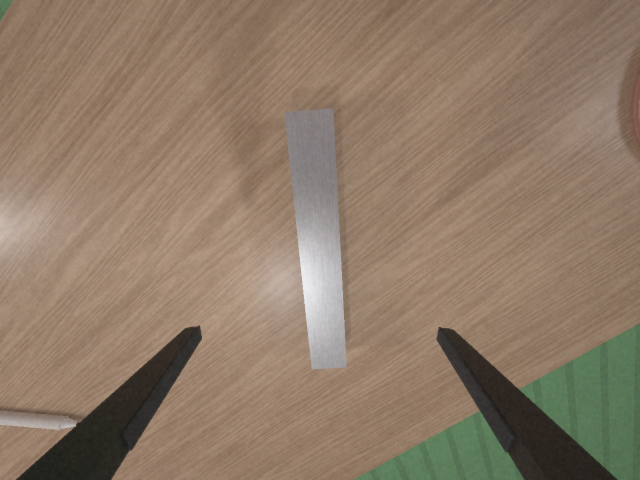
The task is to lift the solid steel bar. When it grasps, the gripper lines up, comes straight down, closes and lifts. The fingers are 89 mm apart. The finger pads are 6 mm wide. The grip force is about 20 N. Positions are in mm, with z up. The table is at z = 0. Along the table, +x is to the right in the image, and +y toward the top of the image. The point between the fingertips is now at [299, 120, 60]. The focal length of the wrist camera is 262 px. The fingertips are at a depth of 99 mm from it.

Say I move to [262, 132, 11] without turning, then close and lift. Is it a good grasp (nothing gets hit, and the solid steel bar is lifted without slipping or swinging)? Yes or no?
No

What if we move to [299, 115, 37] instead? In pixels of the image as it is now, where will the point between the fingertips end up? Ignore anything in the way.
[319, 308]

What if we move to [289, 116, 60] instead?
[292, 341]

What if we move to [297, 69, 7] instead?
[316, 344]

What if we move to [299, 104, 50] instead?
[319, 347]

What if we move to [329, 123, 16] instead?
[374, 273]

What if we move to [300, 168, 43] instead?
[319, 197]
